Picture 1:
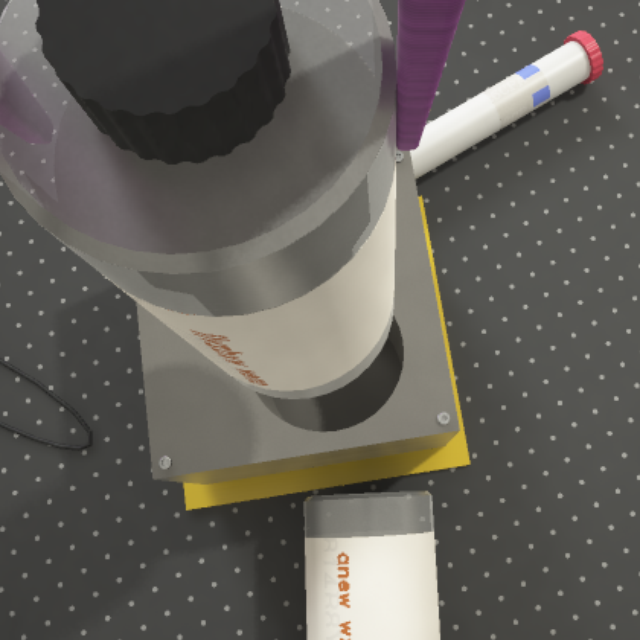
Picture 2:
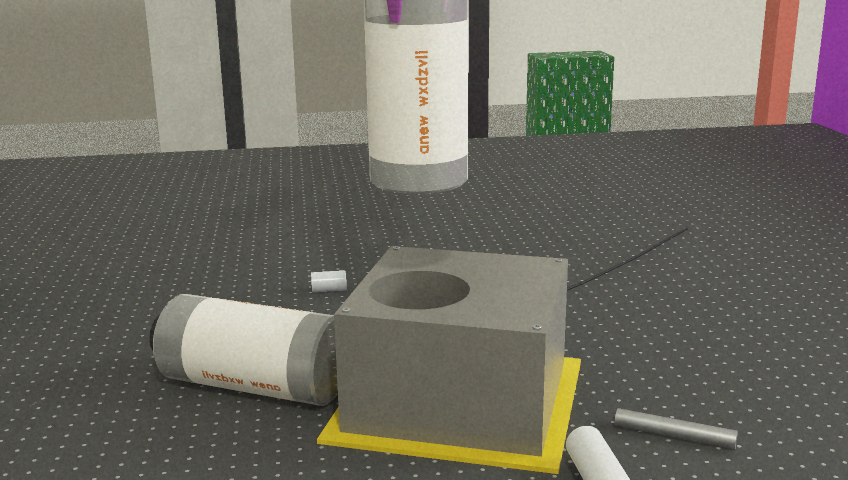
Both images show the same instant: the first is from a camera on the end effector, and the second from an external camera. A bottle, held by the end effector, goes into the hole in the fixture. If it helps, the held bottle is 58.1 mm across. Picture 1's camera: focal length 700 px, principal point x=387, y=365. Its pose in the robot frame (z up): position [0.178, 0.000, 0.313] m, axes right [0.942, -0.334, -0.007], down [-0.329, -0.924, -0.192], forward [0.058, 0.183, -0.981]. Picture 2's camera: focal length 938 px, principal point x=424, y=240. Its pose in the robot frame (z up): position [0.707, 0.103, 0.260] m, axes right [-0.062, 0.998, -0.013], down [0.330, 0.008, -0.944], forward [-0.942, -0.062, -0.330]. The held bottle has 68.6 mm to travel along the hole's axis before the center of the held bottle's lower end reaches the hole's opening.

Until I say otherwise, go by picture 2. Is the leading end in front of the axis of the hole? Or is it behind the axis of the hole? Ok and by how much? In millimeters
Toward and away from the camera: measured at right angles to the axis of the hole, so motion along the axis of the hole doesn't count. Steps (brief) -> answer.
Picture 2: leading end at x=418, y=180, hole at x=419, y=289
Picture 1: leading end at x=297, y=304, hole at x=325, y=353
Let g be the gap along the axis, d the offset away from picture 2's camera, and s the offset to the right in picture 2
s ≈ 0.9 mm
In picture 2 it looks 64.1 mm out along the axis: 0.93 g + 0.38 d = 64.1
In picture 1 it looks -1.7 mm across the axis (right is positive): -1.0 d + 0.01 s = -1.7
Solving: g = 68.2 mm, d = 1.7 mm
Final answer: Behind, 1.7 mm
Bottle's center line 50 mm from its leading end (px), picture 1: x=269, y=244
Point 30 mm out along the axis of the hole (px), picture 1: x=317, y=335
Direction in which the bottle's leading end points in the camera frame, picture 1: [0.01, 0.19, 0.98]
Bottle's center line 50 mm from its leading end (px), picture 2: x=417, y=97
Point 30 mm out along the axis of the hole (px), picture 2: x=418, y=243
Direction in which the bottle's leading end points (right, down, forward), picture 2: [0.01, 0.94, 0.33]
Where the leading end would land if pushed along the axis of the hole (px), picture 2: x=420, y=288
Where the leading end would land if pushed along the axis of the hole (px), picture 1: x=320, y=352

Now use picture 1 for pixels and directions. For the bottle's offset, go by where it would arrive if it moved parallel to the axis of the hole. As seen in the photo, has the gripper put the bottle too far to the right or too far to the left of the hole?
It has put it too far to the left.

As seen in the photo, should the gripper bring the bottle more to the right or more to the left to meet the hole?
It should bring it more to the right.
